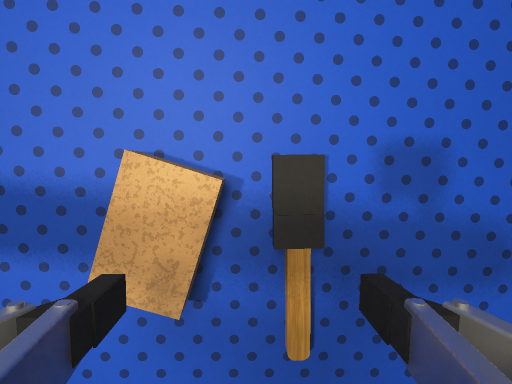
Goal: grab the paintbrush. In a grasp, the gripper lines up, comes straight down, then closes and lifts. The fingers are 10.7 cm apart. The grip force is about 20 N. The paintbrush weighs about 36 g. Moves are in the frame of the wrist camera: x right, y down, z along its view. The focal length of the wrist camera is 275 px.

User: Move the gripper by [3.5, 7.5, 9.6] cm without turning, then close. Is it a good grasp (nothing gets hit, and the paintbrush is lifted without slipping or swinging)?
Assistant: Yes
